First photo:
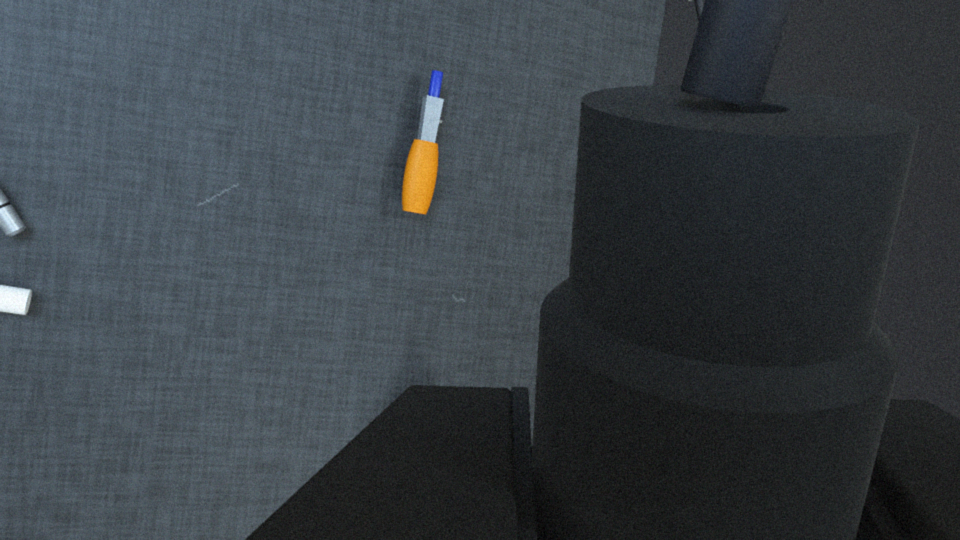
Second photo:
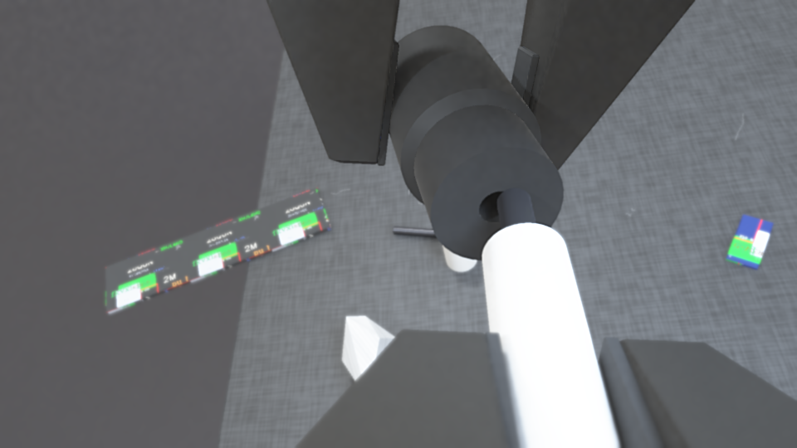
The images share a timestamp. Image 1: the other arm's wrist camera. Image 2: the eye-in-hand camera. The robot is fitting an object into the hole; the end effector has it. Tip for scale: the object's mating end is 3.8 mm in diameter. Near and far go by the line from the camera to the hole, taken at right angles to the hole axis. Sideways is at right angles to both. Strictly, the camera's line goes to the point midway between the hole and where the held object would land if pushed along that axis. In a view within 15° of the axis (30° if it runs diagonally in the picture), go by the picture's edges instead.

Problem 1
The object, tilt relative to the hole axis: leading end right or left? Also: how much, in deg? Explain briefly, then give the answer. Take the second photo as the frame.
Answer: Leading end at (513, 200)
30 mm back along its center line: (557, 433)
If it were straight, that would be at (633, 419)
The difference has a component of 74.0 px left
At about 13.17 px/mm, that's 74.0 / 13.17 = 5.6 mm
Its rear end leans asin(5.6 / 30) = 11° that way, so its leading end points right
So: Right, 11°
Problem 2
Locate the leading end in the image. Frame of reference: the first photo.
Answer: (718, 99)
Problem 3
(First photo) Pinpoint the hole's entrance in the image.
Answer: (740, 105)
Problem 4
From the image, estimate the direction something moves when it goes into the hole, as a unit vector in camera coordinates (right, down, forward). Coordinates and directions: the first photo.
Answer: [-0.02, 0.93, 0.36]
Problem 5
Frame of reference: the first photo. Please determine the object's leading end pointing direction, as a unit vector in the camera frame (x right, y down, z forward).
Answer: [-0.21, 0.94, 0.29]
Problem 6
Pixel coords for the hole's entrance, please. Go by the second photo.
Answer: (497, 207)
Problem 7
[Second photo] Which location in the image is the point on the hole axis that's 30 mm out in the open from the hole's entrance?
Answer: (607, 425)
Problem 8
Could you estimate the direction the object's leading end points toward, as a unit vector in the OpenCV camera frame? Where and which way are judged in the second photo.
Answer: [0.03, -0.63, 0.78]
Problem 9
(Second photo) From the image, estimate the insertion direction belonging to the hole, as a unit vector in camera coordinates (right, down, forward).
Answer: [-0.16, -0.58, 0.80]
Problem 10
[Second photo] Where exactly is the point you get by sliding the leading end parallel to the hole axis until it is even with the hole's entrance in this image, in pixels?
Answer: (512, 198)
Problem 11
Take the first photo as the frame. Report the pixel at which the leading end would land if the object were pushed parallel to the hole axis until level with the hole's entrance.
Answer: (717, 109)
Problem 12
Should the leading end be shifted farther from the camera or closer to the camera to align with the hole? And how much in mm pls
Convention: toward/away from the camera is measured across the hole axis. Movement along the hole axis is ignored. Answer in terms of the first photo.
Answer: Farther, 1.7 mm
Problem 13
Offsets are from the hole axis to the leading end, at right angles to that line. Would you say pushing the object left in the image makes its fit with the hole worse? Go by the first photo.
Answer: Yes
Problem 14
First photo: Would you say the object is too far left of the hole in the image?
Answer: Yes
